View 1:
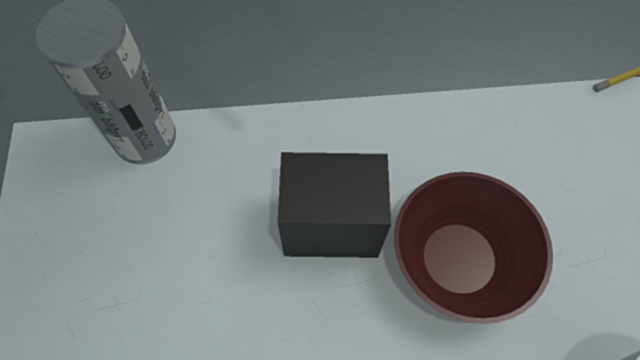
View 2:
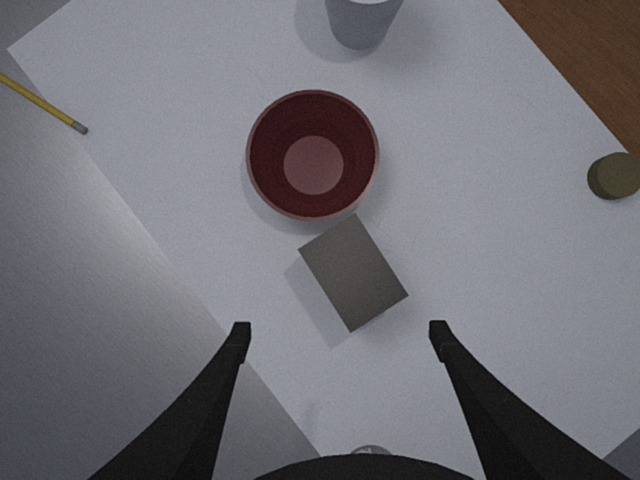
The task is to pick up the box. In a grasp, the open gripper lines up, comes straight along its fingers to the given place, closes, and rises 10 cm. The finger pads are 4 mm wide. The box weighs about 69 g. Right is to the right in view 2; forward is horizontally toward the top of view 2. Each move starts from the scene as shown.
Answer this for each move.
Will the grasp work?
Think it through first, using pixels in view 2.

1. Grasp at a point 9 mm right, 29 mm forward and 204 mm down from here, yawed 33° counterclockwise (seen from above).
Open fingertips: (308, 283) and (375, 239)
Their height above the table: 48 mm
Way in: clear.
The fingers overlap it by 29 mm from their tips.
Width at the pads: 50 mm
Once gripped, the pads press on it head-on.
Weight: about 69 g
Center of mass: (350, 272)
The pads can hold that.
Answer: Yes

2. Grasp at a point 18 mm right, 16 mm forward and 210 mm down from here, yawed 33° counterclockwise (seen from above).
Open fingertips: (321, 299) and (387, 256)
Their height above the table: 42 mm
Way in: clear.
The fingers overlap it by 36 mm from their tips.
Width at the pads: 50 mm
Once gripped, the pads press on it head-on.
Weight: about 69 g
Center of mass: (350, 272)
The pads can hold that.
Answer: Yes

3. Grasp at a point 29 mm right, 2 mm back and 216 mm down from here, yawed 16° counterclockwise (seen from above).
Open fingertips: (329, 310) and (403, 288)
Their height above the table: 36 mm
Way in: clear.
The fingers overlap it by 42 mm from their tips.
Width at the pads: 53 mm
Once gripped, the pads press on it about 10° from head-on.
Weight: about 69 g
Center of mass: (350, 272)
The pads can hold that.
Answer: Yes

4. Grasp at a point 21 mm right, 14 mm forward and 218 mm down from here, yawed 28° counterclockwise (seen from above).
Open fingertips: (322, 299) and (390, 262)
Their height above the table: 35 mm
Way in: clear.
The fingers overlap it by 44 mm from their tips.
Width at the pads: 51 mm
Once gripped, the pads press on it head-on.
Weight: about 69 g
Center of mass: (350, 272)
The pads can hold that.
Answer: Yes

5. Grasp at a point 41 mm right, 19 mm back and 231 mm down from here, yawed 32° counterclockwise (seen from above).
Open fingertips: (348, 339) and (411, 298)
Their height above the table: 22 mm
Way in: clear.
Between the pads: nothing. They close 9 mm to the side of it.
Answer: No

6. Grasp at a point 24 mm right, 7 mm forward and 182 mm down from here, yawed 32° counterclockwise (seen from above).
Open fingertips: (328, 313) and (400, 267)
Their height above the table: 71 mm
Way in: clear.
The fingers overlap it by 5 mm from their tips.
Width at the pads: 50 mm
Once gripped, the pads press on it head-on.
Weight: about 69 g
Center of mass: (350, 272)
The pads can hold that.
Answer: Yes
